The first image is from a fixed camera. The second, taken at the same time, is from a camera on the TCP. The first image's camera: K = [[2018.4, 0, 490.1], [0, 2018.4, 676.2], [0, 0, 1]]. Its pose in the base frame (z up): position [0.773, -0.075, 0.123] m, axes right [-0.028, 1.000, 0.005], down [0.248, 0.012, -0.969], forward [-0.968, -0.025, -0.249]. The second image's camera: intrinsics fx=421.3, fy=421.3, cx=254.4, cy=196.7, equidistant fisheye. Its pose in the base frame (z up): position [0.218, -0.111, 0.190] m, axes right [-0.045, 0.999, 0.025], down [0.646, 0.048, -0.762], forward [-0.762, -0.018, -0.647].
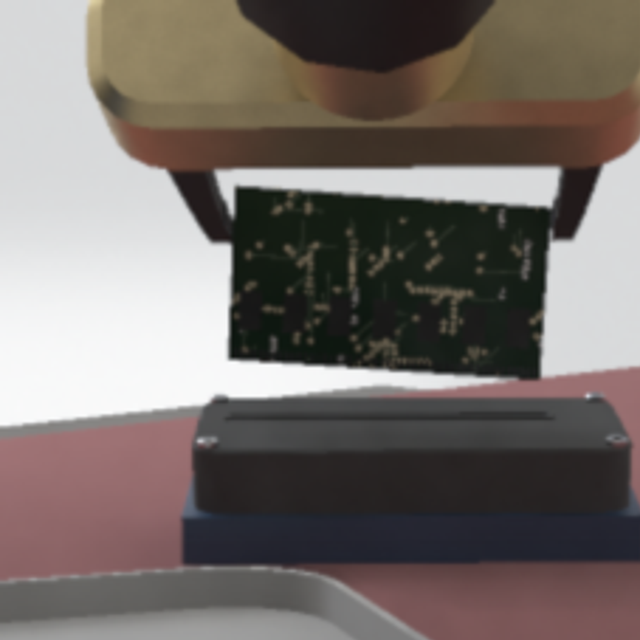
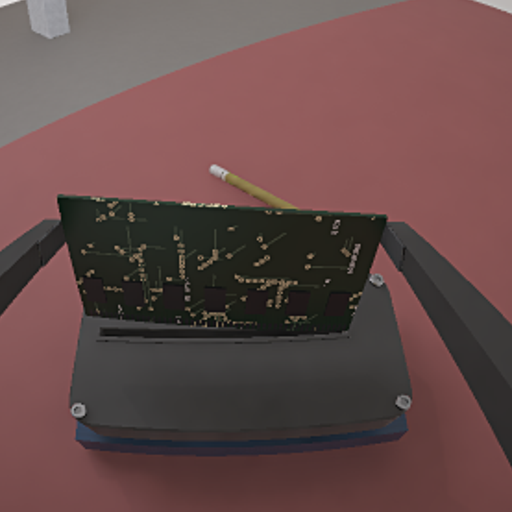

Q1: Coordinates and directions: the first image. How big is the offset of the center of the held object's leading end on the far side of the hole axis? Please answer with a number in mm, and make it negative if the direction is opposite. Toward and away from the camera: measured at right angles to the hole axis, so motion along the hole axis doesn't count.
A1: -3.4
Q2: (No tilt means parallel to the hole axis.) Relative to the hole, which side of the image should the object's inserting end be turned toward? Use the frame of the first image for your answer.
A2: Right
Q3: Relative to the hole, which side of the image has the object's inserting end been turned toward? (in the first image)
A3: Left
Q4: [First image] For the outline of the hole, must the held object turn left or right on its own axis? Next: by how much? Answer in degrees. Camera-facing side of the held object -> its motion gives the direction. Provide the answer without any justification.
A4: right, 2 deg
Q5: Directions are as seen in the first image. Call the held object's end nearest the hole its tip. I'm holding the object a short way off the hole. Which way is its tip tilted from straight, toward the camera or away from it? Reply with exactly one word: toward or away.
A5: toward
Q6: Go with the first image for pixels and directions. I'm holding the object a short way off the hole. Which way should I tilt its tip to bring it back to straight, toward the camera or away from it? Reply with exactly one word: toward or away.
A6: away
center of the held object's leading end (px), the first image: [383, 371]
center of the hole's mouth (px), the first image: [389, 414]
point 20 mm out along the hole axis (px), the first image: [388, 352]
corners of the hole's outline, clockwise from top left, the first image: [233, 413], [542, 412], [543, 415], [233, 415]
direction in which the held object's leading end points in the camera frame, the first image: [-0.06, 0.99, 0.14]
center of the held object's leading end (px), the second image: [216, 326]
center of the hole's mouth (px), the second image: [222, 333]
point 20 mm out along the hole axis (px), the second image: [220, 311]
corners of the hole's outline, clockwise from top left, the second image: [103, 328], [342, 325], [343, 332], [102, 335]
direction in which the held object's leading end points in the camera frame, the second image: [-0.09, 0.83, 0.56]
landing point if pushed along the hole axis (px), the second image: [218, 341]
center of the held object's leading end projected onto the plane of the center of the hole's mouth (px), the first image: [384, 416]
